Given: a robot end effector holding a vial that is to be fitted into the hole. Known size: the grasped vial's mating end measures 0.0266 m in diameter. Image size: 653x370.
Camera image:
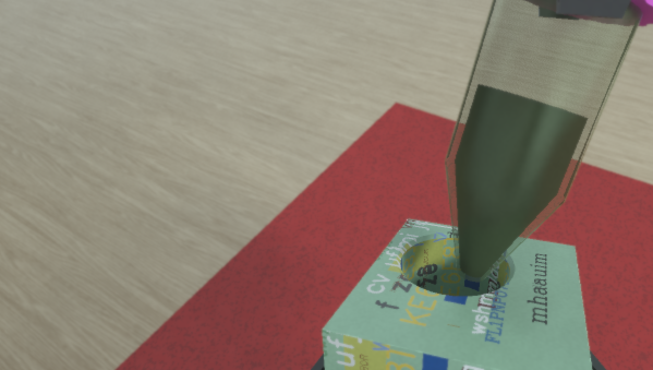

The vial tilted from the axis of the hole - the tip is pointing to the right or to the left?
left

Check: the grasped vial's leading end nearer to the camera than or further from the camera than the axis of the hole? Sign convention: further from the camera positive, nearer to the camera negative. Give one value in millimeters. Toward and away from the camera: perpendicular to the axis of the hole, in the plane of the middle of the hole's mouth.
-7.3

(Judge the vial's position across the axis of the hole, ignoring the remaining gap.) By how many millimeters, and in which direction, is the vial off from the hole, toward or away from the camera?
7.3 mm toward the camera

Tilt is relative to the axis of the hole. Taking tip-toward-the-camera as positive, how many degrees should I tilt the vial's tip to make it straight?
-4 degrees
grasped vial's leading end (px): (470, 273)
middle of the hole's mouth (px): (455, 260)
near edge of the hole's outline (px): (451, 293)
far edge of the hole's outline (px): (458, 235)
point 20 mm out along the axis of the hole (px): (462, 185)
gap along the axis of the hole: 1.3 mm
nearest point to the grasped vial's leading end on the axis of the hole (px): (456, 256)
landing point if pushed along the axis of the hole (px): (470, 278)
